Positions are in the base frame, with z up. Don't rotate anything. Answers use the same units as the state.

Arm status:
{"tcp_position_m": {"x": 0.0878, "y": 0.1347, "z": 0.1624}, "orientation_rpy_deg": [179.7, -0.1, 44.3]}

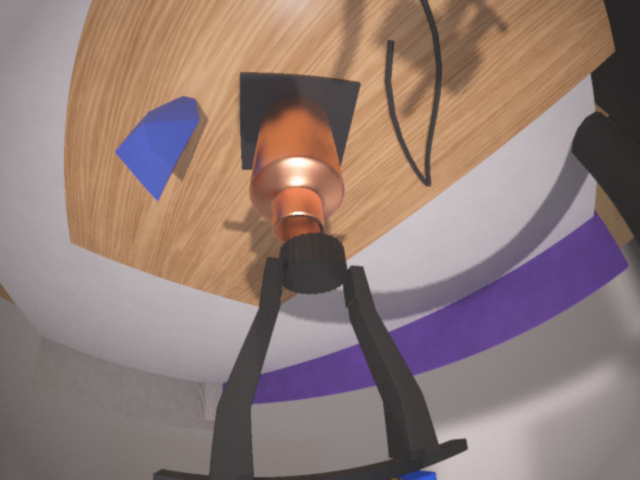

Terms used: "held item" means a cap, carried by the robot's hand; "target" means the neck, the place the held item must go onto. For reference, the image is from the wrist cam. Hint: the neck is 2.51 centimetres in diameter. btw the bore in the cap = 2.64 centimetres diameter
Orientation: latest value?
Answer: [179.7, -0.1, 44.3]

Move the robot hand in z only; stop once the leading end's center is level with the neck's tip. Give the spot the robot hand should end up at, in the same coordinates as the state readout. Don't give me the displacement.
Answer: {"x": 0.0878, "y": 0.1347, "z": 0.1521}

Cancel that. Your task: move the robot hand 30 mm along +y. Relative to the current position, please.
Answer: {"x": 0.0000, "y": 0.0300, "z": 0.0000}
